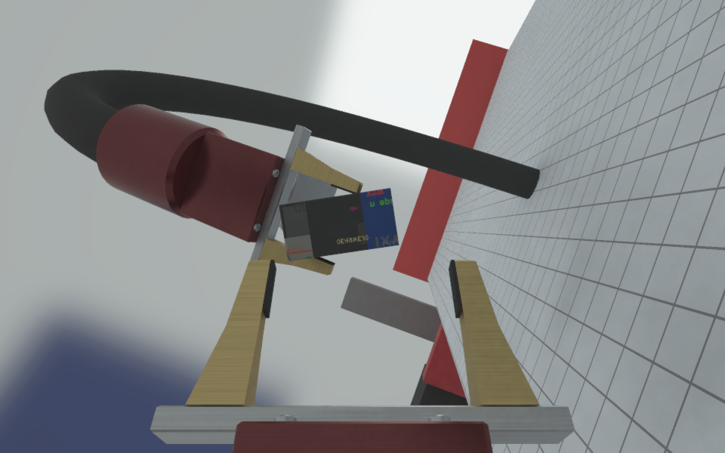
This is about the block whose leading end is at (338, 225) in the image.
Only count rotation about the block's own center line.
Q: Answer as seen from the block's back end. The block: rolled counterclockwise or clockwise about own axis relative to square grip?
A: Clockwise
